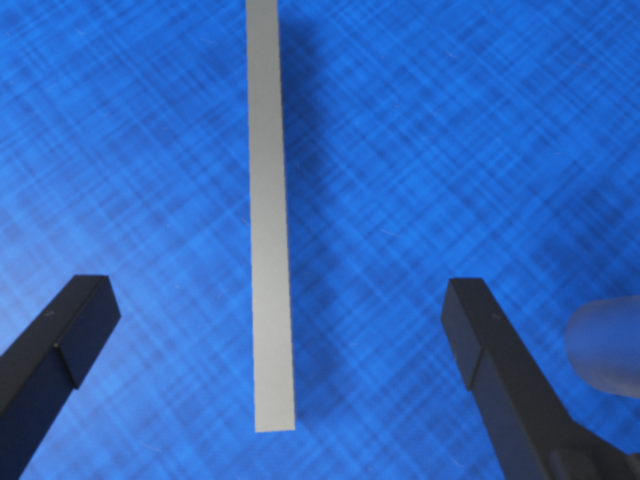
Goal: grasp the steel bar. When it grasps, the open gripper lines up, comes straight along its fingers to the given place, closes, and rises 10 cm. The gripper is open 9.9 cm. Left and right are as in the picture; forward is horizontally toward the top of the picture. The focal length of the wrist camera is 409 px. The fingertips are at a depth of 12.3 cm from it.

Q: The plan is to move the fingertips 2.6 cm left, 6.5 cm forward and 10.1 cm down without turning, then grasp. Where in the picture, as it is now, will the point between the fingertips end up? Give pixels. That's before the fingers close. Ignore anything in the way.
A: [251, 200]

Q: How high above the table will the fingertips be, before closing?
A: 0.8 cm

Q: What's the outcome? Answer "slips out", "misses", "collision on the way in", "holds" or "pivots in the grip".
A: holds

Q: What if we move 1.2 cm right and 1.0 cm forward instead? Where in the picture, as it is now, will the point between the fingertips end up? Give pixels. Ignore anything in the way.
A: [319, 266]
